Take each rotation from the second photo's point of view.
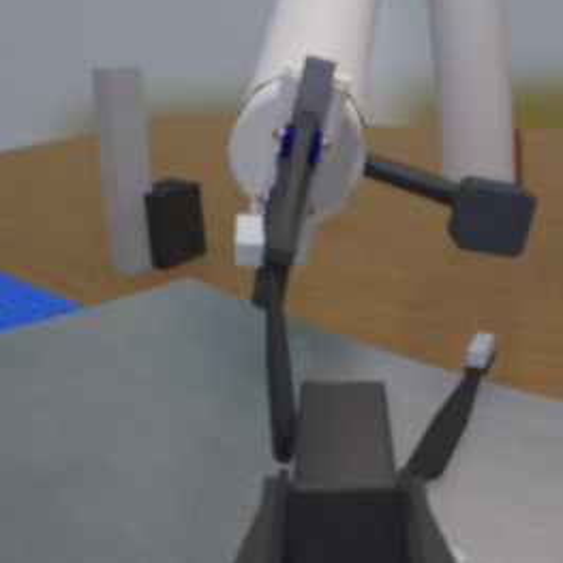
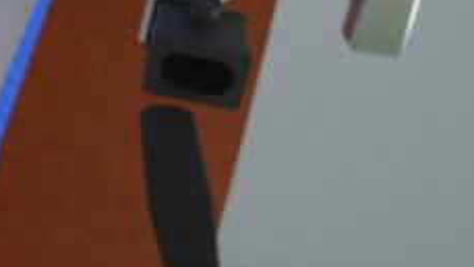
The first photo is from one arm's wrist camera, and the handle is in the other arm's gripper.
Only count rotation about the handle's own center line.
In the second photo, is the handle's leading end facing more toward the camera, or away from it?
away
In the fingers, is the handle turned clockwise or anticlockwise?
clockwise
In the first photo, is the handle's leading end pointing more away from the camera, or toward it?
toward
